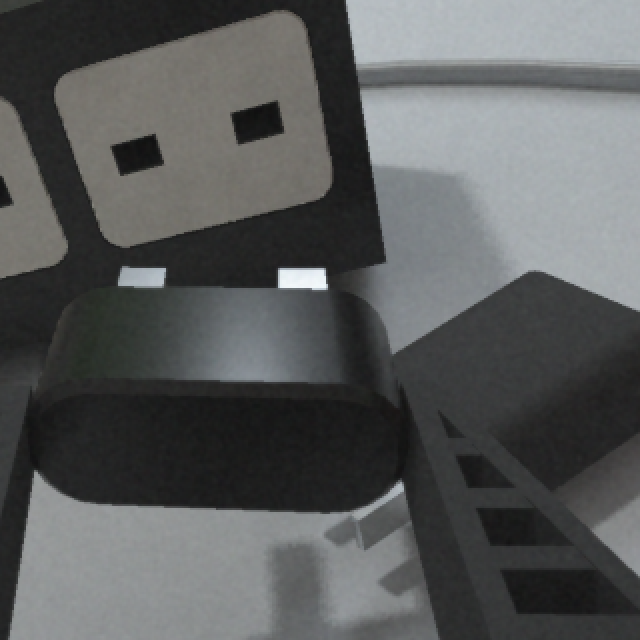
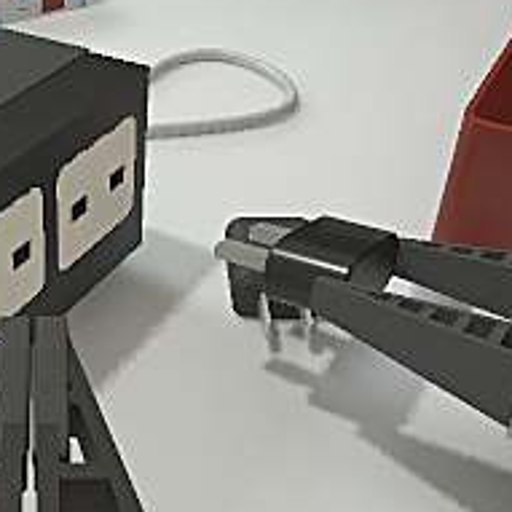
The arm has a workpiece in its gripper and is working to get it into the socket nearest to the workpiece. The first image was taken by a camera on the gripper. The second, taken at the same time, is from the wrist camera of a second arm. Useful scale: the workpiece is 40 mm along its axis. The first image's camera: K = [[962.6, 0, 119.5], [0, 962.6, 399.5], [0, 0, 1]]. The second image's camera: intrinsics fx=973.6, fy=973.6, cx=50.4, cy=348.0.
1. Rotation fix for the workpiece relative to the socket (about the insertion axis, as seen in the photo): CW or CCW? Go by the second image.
CCW

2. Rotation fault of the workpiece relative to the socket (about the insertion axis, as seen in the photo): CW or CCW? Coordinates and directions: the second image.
CW

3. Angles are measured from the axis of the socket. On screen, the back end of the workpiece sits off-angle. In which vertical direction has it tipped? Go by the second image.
Up

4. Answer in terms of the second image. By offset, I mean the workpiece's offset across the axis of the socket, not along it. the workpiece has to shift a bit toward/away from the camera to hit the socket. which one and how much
toward, 3.2 mm

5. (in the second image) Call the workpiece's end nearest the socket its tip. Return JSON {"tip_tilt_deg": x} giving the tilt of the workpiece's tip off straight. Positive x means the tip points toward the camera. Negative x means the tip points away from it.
{"tip_tilt_deg": -4}

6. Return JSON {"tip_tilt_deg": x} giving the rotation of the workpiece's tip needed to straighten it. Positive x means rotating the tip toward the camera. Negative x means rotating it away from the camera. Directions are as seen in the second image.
{"tip_tilt_deg": 4}

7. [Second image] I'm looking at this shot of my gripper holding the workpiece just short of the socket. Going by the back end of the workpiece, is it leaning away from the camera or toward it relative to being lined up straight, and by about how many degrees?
Toward the camera, 4°
